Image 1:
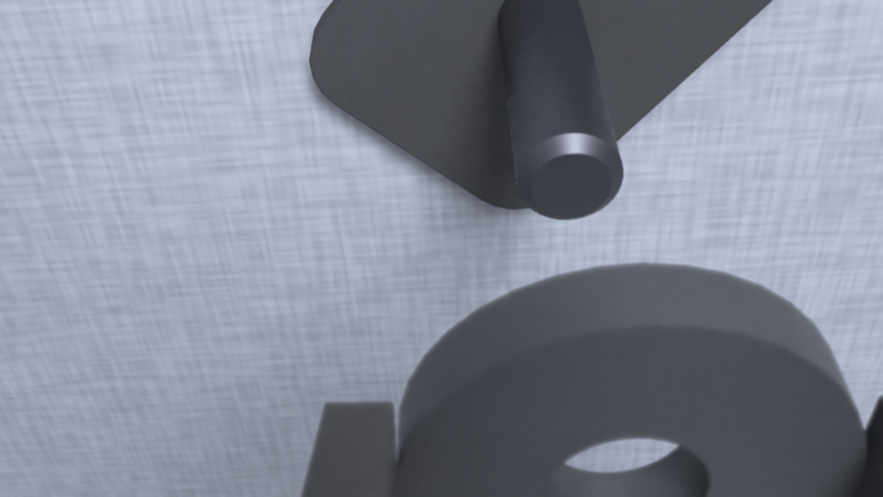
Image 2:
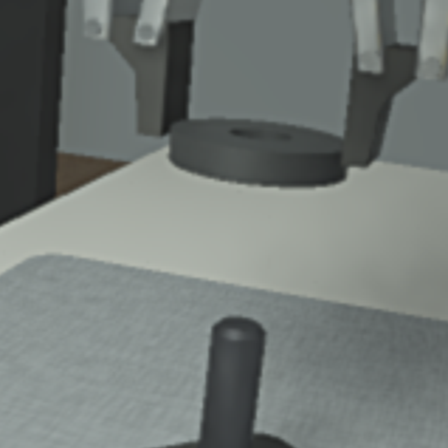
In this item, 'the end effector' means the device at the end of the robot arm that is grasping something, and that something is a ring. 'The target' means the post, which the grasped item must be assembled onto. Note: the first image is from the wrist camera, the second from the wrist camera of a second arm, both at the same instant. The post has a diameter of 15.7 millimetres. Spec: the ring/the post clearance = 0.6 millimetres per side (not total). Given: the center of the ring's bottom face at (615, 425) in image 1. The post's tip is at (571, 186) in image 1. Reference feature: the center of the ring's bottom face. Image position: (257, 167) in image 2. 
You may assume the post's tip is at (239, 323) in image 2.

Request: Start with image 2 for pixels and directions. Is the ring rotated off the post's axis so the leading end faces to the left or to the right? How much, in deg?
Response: 0.0°

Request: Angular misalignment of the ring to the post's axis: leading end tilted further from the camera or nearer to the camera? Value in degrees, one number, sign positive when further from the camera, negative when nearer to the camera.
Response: 0.0

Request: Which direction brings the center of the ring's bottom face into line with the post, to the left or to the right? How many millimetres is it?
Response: 0 mm
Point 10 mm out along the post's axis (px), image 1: (579, 229)
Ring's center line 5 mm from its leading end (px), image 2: (259, 148)
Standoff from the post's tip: 44 mm
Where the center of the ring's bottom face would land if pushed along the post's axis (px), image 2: (240, 323)
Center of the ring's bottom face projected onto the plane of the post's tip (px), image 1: (570, 187)
